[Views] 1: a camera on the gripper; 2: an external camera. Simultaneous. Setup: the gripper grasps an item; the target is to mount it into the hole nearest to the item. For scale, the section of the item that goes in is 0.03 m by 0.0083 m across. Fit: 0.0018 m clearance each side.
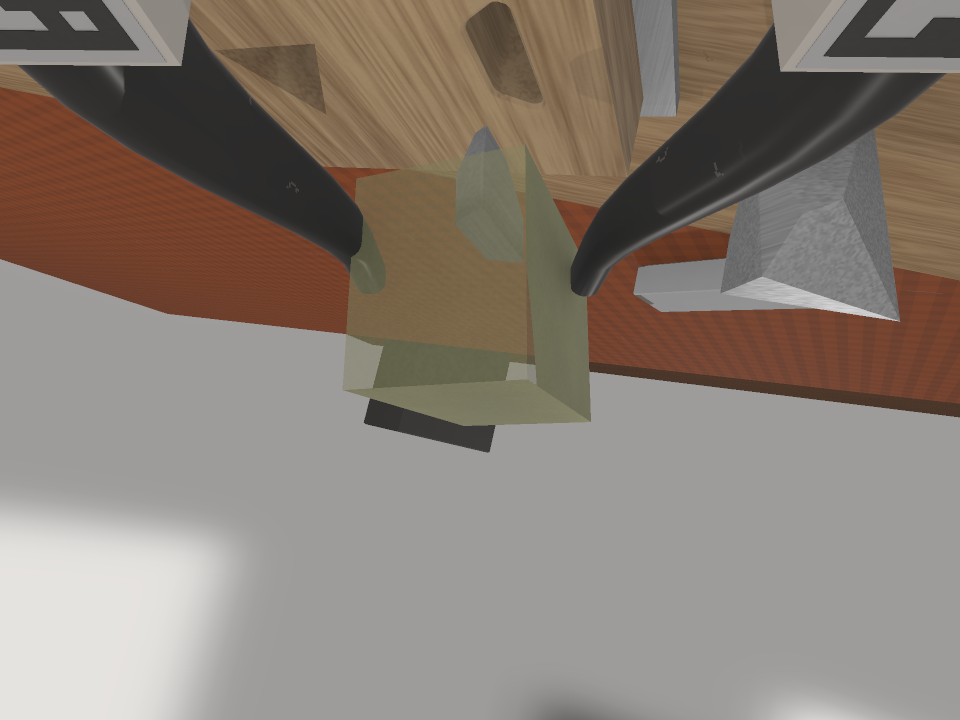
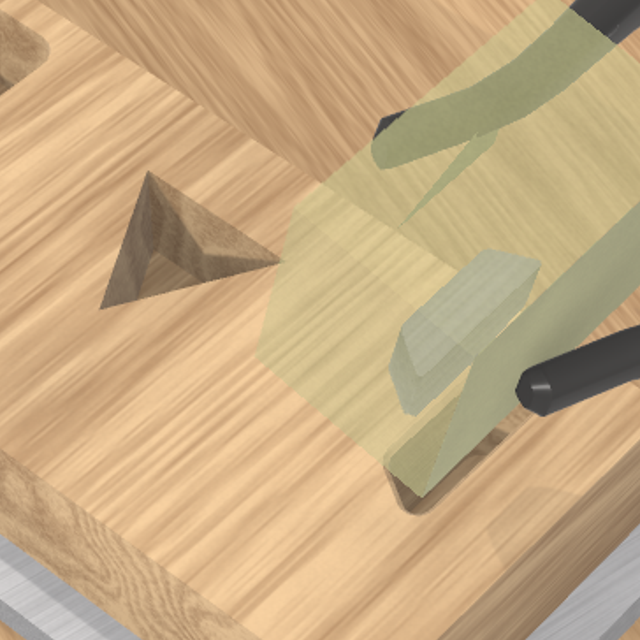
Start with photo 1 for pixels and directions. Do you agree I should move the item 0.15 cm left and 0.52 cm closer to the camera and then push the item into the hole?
No. Swing the item's rear end 12° left and 5° farther from the camera, pivoting on its leading end. Then make that move, and push it straight in.
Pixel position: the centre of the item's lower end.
(489, 144)
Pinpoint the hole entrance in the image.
(502, 62)
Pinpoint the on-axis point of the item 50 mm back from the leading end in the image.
(487, 348)
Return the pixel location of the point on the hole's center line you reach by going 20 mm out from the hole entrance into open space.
(483, 139)
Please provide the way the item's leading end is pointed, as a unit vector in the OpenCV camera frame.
[0.01, -0.97, 0.23]
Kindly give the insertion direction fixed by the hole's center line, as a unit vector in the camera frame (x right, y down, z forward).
[0.22, -0.96, 0.16]
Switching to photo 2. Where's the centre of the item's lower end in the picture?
(434, 381)
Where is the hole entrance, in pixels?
(458, 434)
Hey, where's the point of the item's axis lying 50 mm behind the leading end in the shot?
(495, 214)
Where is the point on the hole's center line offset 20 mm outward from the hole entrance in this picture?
(460, 358)
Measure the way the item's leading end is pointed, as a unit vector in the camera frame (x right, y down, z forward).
[-0.24, 0.58, 0.78]
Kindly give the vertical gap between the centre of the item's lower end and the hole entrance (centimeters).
1.80 cm
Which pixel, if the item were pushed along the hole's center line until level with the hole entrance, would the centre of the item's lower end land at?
(433, 450)
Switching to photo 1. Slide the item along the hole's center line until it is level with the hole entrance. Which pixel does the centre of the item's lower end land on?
(505, 77)
